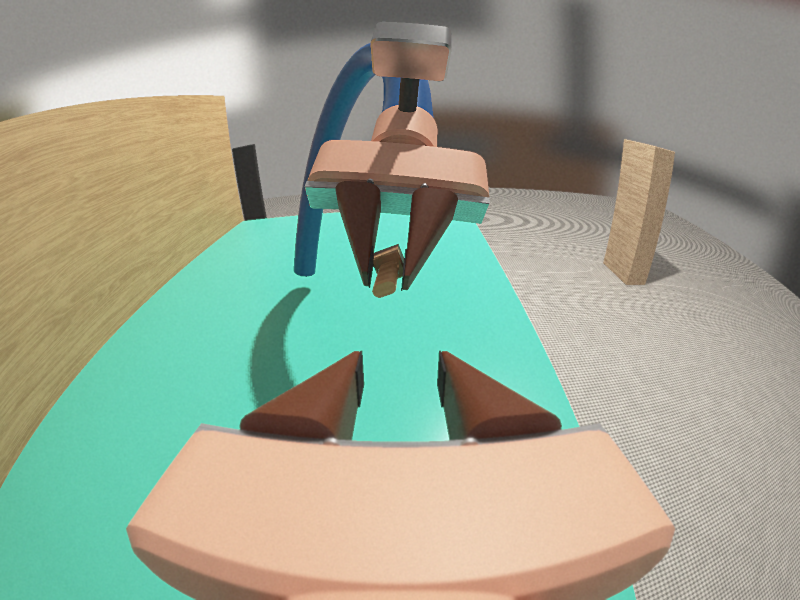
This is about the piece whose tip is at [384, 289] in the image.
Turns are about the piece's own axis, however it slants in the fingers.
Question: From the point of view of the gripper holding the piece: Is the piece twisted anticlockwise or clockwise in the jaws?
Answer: Clockwise

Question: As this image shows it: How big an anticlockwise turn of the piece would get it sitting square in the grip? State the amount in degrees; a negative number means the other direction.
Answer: -26

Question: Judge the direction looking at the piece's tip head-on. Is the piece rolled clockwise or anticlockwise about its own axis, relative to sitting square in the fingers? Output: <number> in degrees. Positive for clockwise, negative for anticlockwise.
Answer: -26

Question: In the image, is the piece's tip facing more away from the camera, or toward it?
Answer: Toward
